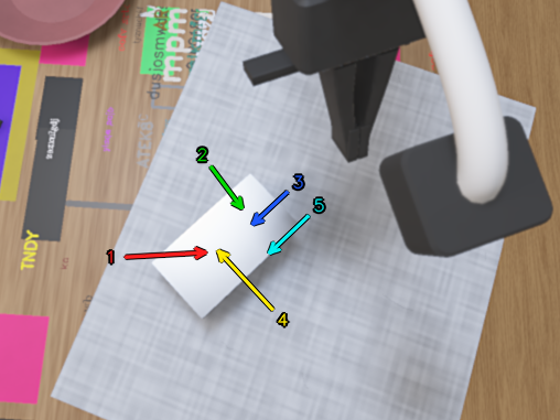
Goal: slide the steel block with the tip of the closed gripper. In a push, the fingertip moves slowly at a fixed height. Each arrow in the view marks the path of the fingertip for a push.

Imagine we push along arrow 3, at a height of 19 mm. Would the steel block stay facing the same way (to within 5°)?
Yes
